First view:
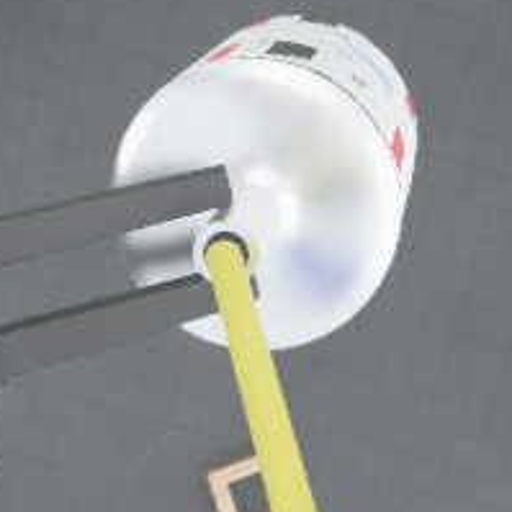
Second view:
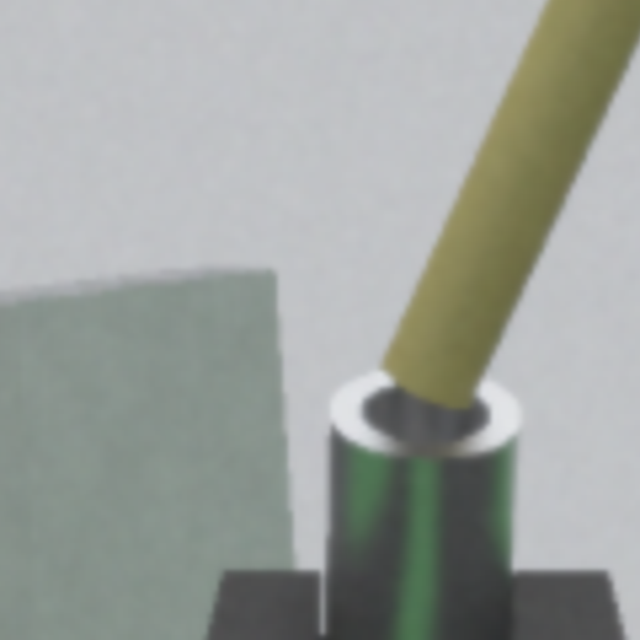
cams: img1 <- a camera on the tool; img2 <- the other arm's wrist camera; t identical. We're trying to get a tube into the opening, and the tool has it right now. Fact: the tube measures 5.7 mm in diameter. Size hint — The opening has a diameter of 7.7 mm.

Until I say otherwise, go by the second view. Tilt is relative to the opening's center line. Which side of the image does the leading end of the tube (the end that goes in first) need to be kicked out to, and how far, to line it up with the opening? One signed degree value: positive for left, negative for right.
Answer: -22°

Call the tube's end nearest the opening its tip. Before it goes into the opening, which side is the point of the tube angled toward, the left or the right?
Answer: It's angled toward the left.

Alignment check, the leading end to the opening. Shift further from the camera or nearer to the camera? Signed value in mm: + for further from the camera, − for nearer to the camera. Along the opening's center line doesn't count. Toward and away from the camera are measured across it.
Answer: 0.2

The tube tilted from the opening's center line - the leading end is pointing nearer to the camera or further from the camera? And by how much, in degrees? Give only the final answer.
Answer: 12° nearer

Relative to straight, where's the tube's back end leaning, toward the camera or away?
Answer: It's leaning away from the camera.

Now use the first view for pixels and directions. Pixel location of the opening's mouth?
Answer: (226, 253)

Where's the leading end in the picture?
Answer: (223, 256)

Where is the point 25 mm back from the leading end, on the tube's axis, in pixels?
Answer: (247, 343)

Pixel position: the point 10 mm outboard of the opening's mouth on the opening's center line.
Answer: (216, 268)

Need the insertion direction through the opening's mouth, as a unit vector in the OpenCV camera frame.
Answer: [0.09, -0.39, 0.92]

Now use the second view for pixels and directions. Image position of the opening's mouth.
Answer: (425, 411)

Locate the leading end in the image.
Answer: (425, 385)

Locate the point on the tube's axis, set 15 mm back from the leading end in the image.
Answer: (534, 148)

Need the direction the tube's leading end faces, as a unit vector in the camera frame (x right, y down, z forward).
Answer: [-0.41, 0.88, 0.25]

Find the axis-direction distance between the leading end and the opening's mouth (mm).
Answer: 1.8

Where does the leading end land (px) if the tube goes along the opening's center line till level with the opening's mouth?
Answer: (424, 413)

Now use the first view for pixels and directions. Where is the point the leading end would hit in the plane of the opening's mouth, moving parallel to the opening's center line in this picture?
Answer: (225, 253)
